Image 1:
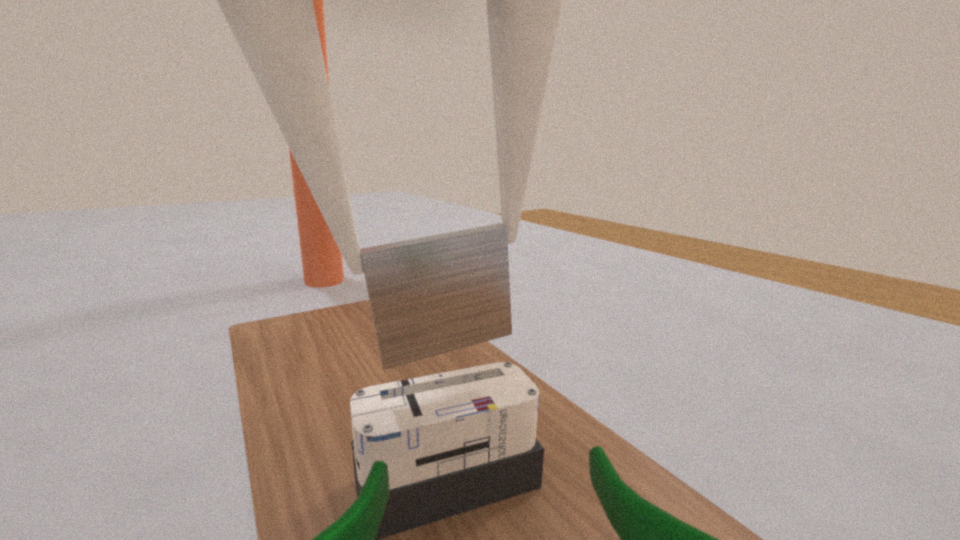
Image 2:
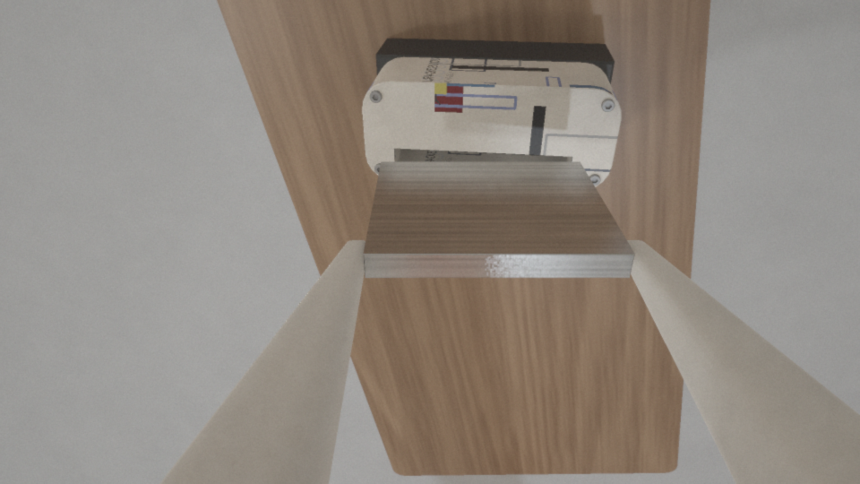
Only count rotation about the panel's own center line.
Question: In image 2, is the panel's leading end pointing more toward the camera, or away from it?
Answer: away
